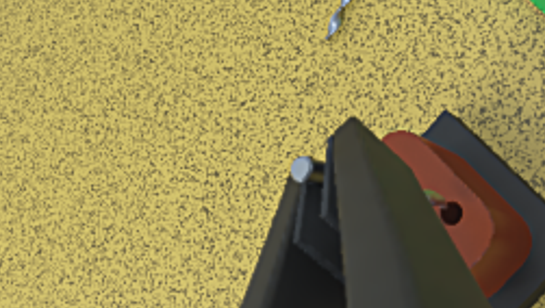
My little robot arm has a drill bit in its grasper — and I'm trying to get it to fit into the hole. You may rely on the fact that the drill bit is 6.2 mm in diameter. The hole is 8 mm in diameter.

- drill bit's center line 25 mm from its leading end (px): [408, 194]

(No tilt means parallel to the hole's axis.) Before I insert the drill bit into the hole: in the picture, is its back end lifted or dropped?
Dropped

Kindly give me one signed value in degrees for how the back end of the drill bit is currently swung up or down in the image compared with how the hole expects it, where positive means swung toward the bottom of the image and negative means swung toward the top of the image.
+2°
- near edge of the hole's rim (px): [461, 216]
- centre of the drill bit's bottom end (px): [440, 202]
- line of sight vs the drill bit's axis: 23°
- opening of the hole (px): [451, 212]
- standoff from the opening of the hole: 4.1 mm
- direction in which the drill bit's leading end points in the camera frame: [0.50, 0.24, 0.83]

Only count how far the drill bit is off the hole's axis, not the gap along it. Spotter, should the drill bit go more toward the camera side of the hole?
Yes

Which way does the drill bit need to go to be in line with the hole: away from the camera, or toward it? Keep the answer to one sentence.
It needs to go toward the camera.
